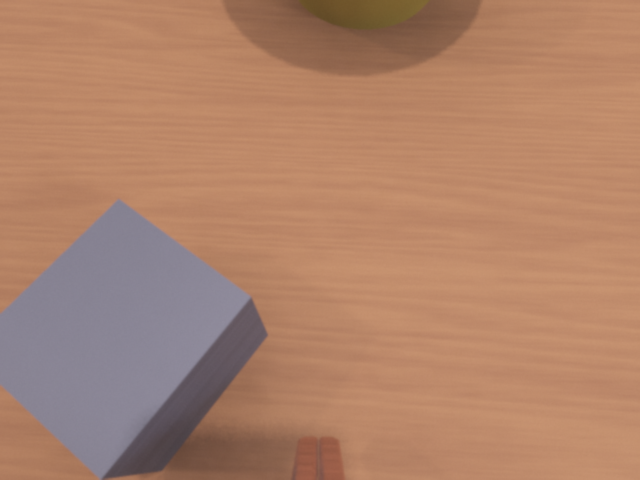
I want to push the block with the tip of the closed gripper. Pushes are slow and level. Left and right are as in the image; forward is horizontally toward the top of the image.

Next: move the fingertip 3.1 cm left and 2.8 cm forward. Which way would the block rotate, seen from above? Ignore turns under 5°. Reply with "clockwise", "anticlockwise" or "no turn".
anticlockwise

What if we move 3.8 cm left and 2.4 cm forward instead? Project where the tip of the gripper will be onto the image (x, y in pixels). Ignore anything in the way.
(150, 329)

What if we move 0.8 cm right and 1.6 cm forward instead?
(354, 366)
